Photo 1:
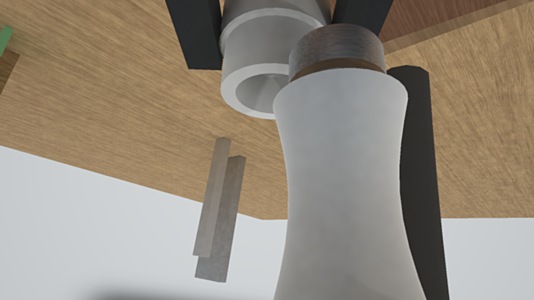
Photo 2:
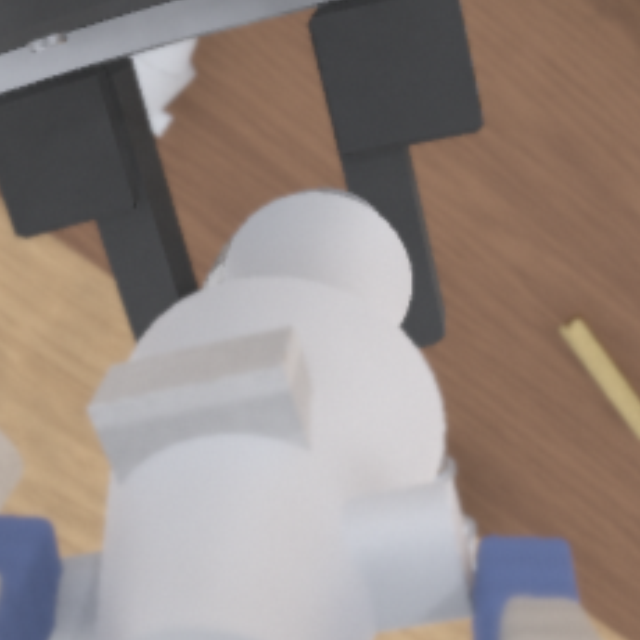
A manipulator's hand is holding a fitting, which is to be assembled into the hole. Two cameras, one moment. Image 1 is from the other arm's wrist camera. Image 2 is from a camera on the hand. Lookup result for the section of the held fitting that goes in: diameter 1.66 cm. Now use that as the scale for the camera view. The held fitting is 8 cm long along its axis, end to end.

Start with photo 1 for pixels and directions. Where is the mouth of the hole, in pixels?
(273,95)
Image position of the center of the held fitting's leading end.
(334,56)
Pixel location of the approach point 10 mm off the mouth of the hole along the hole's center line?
(272,136)
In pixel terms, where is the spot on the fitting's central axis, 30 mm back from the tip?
(343,223)
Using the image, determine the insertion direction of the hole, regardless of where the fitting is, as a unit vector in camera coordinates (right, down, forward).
[0.04, -0.93, 0.36]
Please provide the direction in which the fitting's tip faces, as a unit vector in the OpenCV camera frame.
[0.04, -0.93, 0.37]
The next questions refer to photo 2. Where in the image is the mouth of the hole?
(276,369)
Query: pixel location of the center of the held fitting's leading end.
(326,249)
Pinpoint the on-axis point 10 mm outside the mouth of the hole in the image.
(266,407)
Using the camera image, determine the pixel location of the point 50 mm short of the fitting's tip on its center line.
(270,463)
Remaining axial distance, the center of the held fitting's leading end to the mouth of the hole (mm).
0 mm
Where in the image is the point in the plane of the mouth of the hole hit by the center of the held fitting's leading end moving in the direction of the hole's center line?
(326,248)
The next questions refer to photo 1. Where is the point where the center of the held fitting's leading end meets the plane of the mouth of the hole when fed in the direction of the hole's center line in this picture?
(334,54)
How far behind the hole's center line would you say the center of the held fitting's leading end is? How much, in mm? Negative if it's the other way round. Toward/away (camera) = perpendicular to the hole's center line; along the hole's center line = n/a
-14
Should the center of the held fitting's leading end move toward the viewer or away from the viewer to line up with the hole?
Away
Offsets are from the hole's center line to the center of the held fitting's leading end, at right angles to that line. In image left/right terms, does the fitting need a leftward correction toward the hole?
Yes
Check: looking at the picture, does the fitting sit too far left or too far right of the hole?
Too far right
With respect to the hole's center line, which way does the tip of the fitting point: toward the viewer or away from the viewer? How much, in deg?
Away, 1°
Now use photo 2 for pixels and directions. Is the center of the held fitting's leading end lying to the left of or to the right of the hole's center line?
Right
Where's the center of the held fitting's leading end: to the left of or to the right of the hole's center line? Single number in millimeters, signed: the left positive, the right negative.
-2
